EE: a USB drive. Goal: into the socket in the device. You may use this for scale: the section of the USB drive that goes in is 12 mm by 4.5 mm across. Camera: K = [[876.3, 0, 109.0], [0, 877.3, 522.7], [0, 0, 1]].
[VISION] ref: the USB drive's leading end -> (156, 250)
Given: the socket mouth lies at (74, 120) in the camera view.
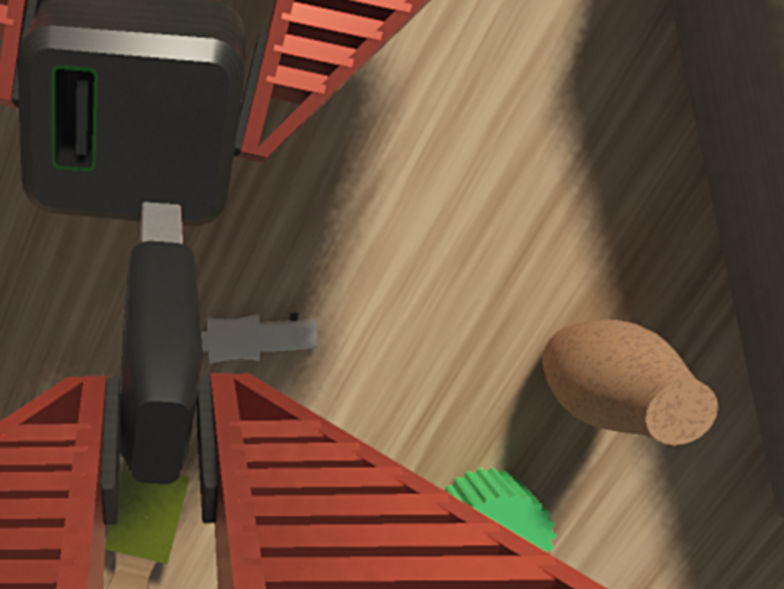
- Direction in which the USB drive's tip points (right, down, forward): [0.03, -0.70, 0.71]
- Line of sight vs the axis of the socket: 24°
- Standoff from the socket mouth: 18.7 mm
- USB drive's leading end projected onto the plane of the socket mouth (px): (166, 179)
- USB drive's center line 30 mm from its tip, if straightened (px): (135, 407)
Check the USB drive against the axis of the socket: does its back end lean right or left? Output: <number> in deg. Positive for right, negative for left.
4
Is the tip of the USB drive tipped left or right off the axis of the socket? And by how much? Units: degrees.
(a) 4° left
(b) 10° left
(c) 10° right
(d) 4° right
a
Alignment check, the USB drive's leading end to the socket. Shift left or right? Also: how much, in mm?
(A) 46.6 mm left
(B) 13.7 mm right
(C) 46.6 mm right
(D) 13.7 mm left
D
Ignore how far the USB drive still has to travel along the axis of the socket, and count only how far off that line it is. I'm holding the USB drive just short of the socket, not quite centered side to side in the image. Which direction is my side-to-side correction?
Leftward.
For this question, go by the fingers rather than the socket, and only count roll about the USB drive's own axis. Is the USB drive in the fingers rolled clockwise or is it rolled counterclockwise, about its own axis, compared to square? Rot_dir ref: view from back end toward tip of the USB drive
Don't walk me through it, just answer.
Clockwise
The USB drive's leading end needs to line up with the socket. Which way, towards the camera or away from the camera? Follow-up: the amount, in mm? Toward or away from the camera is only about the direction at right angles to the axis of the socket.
Towards, 4.6 mm
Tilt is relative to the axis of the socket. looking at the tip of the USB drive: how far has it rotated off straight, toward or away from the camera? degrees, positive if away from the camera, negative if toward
+3°
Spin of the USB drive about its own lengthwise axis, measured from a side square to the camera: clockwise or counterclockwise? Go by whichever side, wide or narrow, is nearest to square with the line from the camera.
Clockwise
